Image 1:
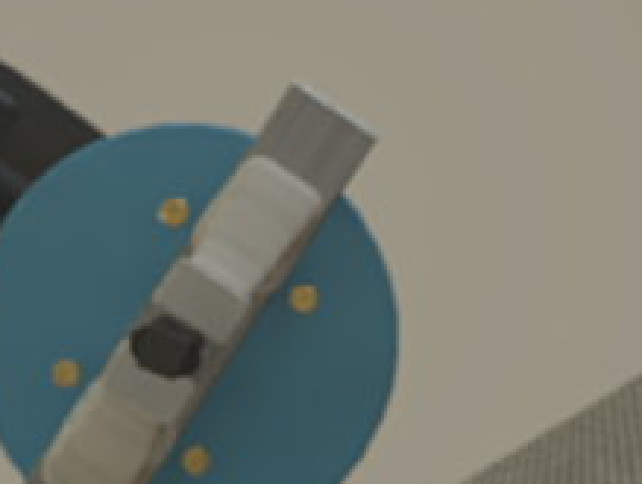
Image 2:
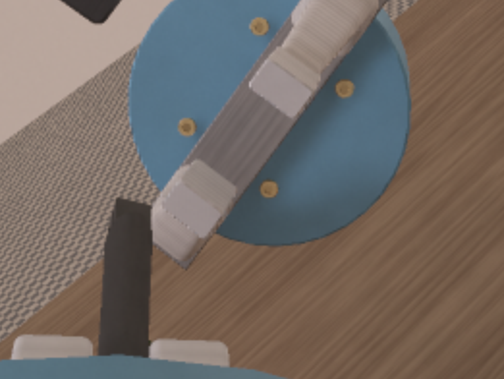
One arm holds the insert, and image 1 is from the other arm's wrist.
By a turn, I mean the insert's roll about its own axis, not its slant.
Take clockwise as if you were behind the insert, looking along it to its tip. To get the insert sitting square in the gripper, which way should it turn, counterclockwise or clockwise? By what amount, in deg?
Counterclockwise, 12°

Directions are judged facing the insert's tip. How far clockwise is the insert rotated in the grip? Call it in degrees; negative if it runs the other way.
-12

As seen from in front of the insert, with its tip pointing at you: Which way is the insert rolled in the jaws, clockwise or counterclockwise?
Counterclockwise

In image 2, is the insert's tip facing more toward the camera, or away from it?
Away

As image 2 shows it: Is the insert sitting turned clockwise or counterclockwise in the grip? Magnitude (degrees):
Clockwise, 12°
